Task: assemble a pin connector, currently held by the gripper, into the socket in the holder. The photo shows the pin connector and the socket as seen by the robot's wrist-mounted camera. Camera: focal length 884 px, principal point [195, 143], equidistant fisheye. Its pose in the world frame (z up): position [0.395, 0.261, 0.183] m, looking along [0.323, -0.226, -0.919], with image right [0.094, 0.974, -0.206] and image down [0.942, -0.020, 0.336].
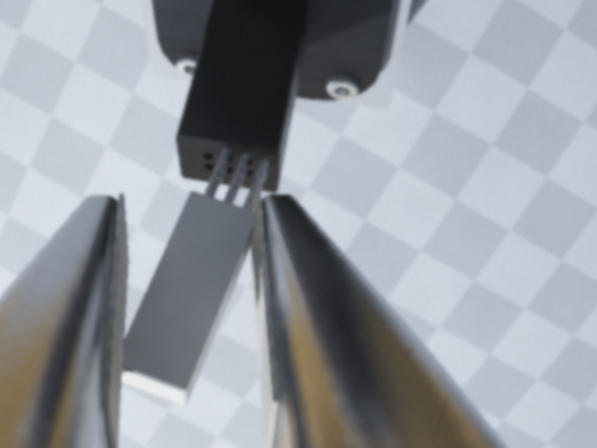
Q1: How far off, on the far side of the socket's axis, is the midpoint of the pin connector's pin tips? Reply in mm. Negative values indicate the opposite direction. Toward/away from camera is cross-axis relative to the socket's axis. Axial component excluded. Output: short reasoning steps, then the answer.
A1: Tip at [245, 161], socket at [228, 165]
Gap along the axis ≈ 0.6 mm
Pushed straight in, it lands at [246, 156]
Its miss has a component of 11.9 px to the near side
Scale that way ≈ 3.99 px/mm
Offset = 11.9 / 3.99 = 3.0 mm
Answer: -3.0
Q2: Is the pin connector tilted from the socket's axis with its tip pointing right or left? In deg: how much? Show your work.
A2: Tip at [245, 161]
30 mm back along its center line: [155, 373]
If it were straight, that would be at [194, 384]
The difference has a component of 40.8 px left
At about 8.89 px/mm, that's 40.8 / 8.89 = 4.6 mm
Its back end leans asin(4.6 / 30) = 9° that way, so its tip points right
Answer: 9° right
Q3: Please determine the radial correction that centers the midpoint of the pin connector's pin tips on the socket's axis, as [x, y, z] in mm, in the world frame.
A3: [1.7, -2.8, -1.6]
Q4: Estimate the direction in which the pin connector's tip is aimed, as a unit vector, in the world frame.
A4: [-0.55, 0.26, -0.79]
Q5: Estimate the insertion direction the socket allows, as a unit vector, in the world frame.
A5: [-0.59, 0.11, -0.80]
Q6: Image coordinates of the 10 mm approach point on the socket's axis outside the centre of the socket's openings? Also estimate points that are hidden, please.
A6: [212, 232]
